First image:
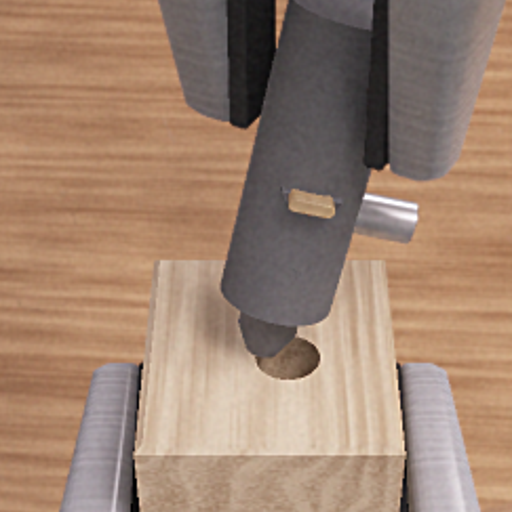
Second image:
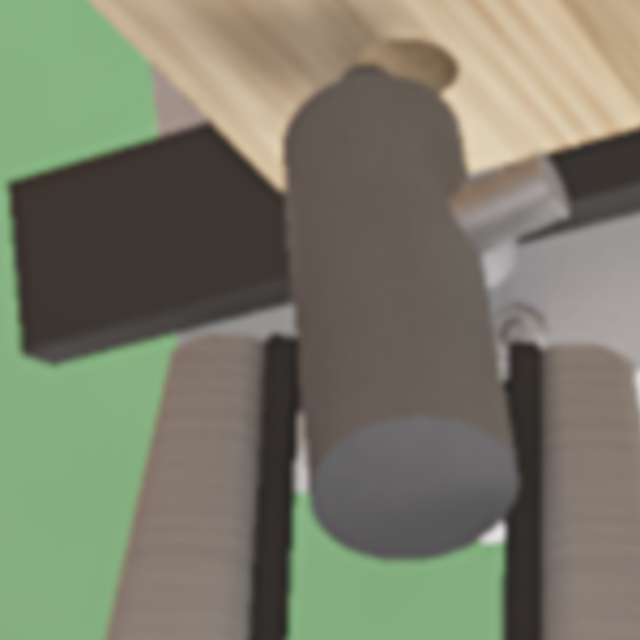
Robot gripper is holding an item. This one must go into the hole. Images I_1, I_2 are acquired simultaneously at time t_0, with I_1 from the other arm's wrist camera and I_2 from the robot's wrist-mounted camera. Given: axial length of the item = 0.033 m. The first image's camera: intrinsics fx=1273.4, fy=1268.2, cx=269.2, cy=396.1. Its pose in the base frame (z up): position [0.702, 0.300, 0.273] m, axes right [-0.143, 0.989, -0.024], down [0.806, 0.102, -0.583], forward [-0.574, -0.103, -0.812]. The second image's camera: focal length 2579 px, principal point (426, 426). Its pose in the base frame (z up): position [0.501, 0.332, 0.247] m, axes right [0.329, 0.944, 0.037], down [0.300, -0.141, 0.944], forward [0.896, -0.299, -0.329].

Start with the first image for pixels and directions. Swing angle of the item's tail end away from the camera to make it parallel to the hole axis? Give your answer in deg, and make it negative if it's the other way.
-12.0

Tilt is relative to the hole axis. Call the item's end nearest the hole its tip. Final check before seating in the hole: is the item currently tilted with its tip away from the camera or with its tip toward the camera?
It is tilted with its tip 12.0° toward the camera.

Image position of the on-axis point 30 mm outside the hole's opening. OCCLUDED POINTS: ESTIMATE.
(291, 76)

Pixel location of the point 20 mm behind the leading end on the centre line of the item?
(313, 155)

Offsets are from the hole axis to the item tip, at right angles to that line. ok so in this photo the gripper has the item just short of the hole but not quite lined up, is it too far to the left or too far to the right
too far to the left

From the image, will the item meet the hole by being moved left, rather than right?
No

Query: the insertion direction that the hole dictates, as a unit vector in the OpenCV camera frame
[0.00, 0.71, 0.70]

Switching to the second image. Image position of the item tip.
(365, 84)

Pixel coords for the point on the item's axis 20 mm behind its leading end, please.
(392, 314)

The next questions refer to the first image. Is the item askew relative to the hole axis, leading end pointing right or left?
Left

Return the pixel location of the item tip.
(261, 349)

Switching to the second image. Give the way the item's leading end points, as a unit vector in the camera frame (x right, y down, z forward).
[-0.09, -0.71, 0.70]

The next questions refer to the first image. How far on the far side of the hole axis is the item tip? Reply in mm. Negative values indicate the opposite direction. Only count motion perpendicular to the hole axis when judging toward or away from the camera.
0.5

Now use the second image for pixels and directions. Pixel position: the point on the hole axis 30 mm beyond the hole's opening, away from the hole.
(394, 530)

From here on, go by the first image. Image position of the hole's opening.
(287, 357)

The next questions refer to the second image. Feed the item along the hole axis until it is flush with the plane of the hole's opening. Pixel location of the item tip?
(365, 76)

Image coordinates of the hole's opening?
(407, 69)

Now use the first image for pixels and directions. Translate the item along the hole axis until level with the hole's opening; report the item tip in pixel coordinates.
(261, 353)

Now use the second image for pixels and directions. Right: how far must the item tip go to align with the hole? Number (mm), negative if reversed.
2.4

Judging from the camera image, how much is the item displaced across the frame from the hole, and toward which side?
2.4 mm toward the left
